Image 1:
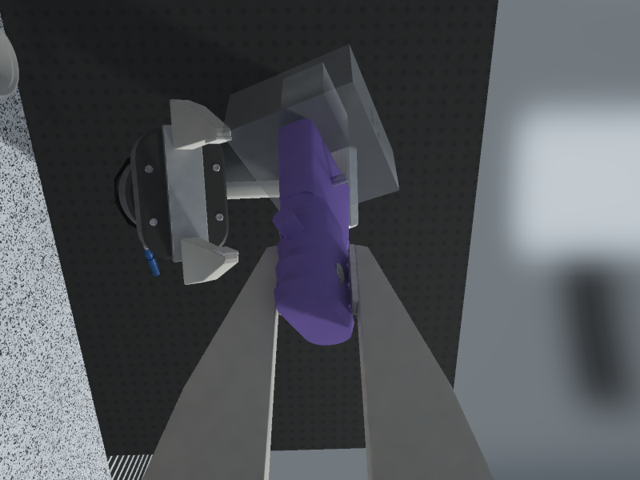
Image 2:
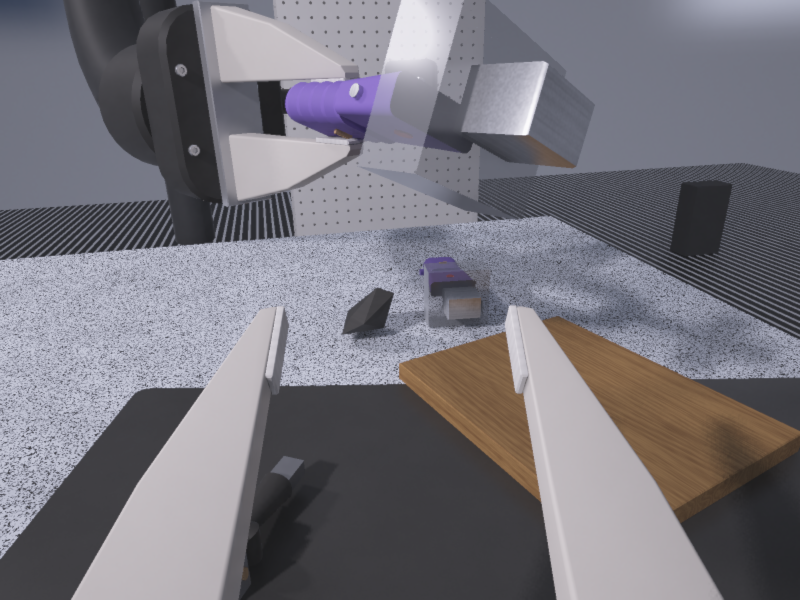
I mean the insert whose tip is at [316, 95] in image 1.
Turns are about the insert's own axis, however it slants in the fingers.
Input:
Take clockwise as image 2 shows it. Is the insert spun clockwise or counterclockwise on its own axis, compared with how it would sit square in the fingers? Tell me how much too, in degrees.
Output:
Clockwise, 24.2 deg
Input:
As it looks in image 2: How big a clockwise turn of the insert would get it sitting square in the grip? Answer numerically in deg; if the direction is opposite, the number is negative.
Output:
-24.2
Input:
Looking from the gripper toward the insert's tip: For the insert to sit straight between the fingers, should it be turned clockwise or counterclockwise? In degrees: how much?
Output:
Clockwise, 24.2 deg
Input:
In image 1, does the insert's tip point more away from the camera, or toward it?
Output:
Away
